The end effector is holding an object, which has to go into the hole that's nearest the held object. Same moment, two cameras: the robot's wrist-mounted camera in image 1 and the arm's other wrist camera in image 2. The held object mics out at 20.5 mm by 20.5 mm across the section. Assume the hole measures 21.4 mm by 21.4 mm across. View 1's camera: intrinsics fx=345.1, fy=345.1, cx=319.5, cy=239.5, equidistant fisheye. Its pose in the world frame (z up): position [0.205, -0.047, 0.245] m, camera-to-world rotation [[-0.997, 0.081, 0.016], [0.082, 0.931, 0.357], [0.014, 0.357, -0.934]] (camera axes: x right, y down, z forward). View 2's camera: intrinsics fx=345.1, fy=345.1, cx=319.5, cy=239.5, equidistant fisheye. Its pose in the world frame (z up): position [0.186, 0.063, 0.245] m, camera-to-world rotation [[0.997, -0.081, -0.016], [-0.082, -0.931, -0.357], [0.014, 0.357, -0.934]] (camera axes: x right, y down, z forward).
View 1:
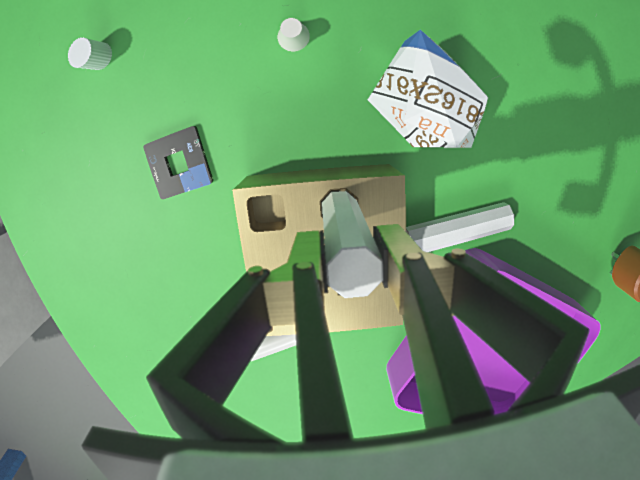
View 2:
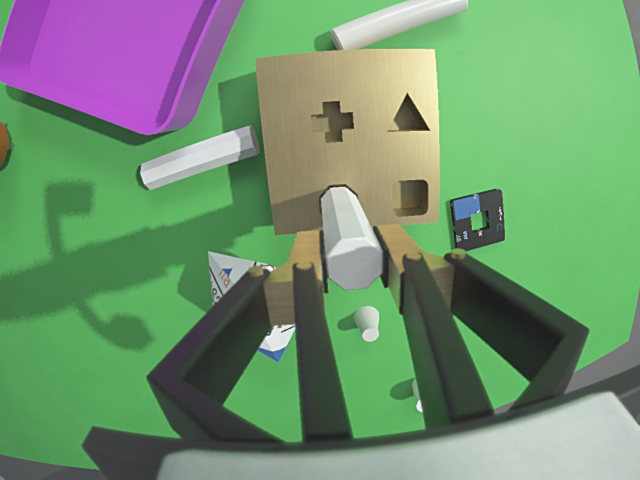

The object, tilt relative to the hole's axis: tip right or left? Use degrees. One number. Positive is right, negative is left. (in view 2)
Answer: 0
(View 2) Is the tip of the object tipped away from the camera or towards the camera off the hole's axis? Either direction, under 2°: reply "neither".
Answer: neither
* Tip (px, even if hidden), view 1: [339, 208]
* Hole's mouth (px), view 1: [339, 207]
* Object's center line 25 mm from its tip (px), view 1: [342, 221]
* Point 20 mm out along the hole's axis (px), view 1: [342, 217]
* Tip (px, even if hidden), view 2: [338, 203]
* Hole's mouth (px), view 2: [338, 203]
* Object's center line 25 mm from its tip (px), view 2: [342, 216]
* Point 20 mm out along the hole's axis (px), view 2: [341, 212]
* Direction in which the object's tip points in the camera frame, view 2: [-0.02, -0.35, 0.94]
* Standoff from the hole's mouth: 2 mm
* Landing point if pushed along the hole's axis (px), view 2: [338, 203]
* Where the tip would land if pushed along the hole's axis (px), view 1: [339, 207]
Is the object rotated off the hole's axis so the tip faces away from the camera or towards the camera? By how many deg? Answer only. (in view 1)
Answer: 0°
